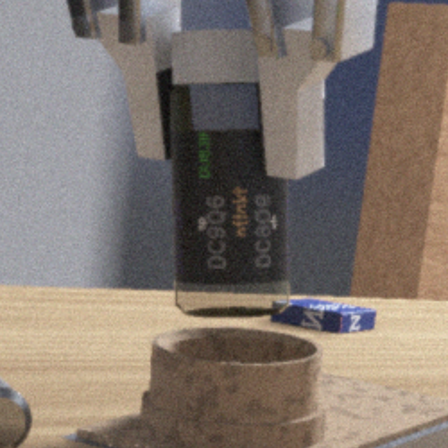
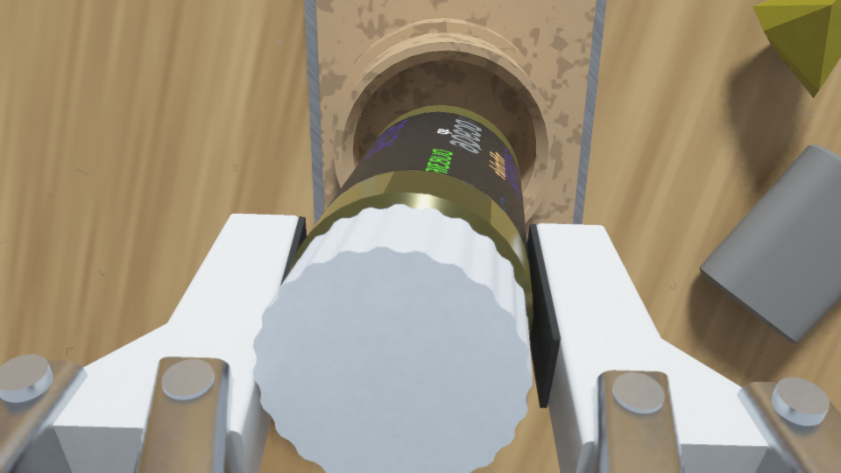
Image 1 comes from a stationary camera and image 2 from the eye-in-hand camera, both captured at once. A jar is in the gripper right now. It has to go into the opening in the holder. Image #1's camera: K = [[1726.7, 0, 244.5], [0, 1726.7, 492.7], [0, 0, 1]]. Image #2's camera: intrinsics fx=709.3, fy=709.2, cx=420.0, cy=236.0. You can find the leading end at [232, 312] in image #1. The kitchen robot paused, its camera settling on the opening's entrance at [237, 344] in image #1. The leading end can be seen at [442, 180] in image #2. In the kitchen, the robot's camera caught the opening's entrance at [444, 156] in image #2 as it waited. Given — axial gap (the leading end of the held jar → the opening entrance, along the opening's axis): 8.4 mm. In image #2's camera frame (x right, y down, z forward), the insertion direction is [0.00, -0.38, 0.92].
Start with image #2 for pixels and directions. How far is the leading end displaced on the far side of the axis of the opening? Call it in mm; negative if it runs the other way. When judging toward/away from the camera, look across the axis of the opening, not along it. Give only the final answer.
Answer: 2.1
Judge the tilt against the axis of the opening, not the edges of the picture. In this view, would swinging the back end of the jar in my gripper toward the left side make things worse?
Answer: Yes
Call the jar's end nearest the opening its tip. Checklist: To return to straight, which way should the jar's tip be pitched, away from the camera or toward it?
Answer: The tip should be pitched 2° toward the camera.
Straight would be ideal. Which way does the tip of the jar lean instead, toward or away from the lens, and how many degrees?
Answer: Away from the lens, 2°
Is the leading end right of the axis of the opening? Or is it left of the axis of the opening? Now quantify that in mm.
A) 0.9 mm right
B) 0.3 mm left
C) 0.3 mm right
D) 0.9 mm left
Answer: D
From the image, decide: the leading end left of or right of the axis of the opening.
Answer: Left
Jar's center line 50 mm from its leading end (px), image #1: [229, 104]
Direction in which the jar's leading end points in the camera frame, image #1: [0.01, 0.98, 0.22]
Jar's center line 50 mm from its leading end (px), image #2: [410, 299]
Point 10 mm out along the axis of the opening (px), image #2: [446, 171]
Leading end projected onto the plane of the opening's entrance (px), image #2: [441, 166]
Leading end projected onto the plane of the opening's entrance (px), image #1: [230, 345]
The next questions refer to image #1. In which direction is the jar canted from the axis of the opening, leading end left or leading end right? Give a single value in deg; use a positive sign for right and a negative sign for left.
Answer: 4
